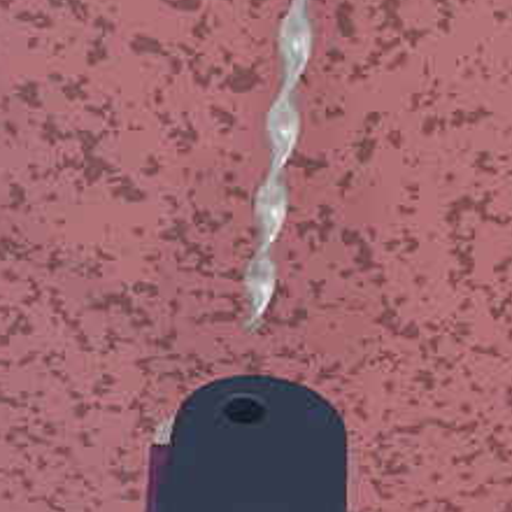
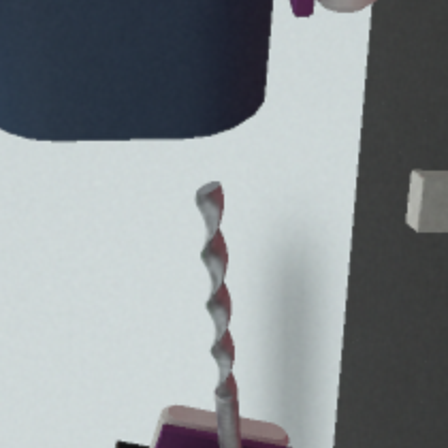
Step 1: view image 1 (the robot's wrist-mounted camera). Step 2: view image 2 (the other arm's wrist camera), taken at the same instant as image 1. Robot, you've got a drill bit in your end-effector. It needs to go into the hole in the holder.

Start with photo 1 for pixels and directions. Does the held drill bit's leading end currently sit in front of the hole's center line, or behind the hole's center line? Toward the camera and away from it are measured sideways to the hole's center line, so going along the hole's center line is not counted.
behind

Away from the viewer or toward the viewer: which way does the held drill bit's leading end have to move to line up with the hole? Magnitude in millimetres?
toward, 1.0 mm

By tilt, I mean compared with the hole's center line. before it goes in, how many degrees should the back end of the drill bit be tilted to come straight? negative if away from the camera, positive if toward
+6°
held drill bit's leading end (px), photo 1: (253, 325)
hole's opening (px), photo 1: (245, 408)
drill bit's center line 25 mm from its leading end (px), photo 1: (289, 76)
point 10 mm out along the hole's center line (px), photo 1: (256, 329)
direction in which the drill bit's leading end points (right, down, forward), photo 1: [-0.20, 0.88, 0.44]
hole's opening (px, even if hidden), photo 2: (200, 102)
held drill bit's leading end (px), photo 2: (208, 187)
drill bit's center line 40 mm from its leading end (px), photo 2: (229, 429)
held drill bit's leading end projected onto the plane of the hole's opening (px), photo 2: (211, 104)
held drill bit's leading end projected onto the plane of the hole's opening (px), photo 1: (242, 401)

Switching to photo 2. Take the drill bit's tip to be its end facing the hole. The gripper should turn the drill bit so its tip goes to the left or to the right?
So the tip goes to the right.

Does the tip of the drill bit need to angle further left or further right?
Further right
